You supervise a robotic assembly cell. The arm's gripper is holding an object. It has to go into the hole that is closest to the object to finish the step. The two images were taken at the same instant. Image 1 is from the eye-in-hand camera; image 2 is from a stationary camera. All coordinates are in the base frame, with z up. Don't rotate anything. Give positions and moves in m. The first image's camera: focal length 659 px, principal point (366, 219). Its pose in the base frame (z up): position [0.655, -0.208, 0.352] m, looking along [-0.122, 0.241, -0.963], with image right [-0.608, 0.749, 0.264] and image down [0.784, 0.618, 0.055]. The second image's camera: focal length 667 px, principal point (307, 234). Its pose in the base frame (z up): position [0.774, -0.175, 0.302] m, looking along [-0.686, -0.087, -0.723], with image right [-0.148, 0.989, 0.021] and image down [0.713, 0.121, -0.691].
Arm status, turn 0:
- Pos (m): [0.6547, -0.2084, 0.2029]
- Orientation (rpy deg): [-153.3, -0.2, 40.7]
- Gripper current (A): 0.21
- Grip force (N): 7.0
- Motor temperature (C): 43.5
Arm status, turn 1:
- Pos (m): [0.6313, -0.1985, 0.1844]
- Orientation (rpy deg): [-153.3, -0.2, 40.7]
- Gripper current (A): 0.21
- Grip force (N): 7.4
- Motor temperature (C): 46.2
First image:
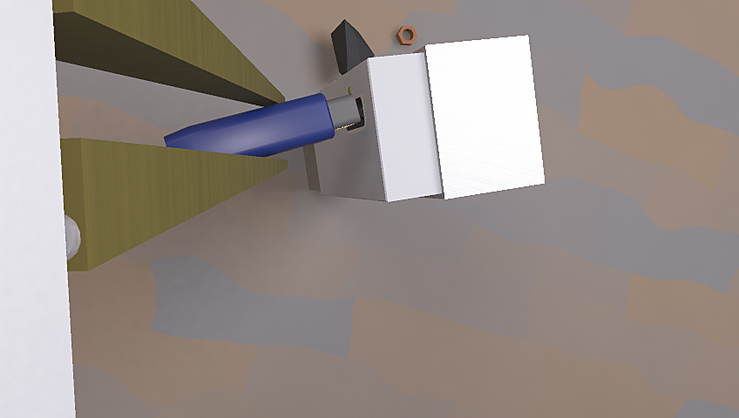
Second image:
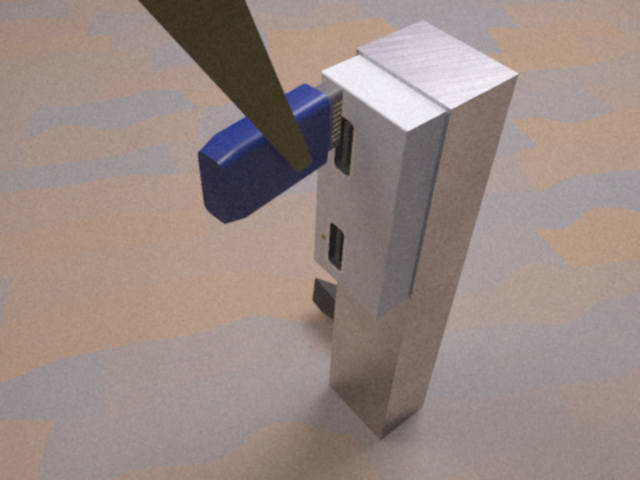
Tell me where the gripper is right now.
[0.6313, -0.1985, 0.1844]
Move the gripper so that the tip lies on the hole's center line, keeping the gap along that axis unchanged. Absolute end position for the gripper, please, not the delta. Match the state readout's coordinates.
[0.6313, -0.1985, 0.1699]
